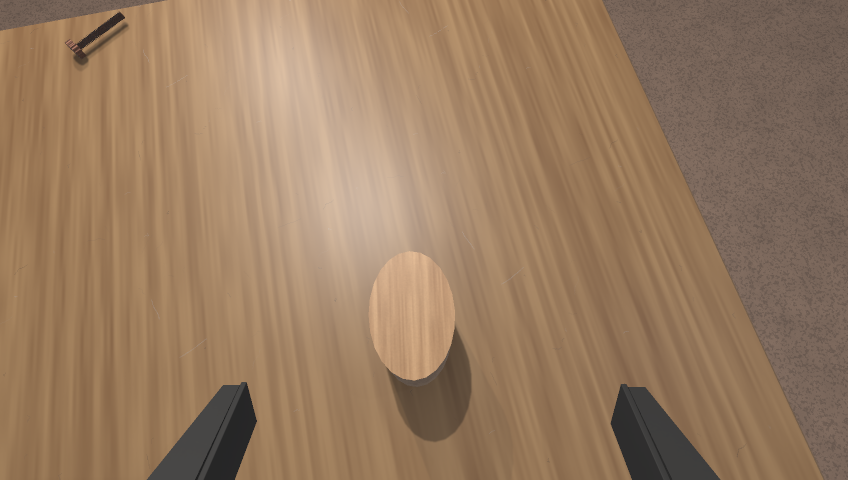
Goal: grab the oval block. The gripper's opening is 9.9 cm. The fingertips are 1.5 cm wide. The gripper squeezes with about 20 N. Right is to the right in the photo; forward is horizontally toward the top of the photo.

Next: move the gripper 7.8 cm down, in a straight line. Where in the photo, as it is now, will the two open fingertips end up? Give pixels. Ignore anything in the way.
(316, 407) and (550, 409)

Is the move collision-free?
Yes

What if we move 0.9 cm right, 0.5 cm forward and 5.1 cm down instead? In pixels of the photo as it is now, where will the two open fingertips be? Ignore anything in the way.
(325, 392) and (589, 393)

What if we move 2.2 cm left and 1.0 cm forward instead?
(180, 362) and (532, 364)
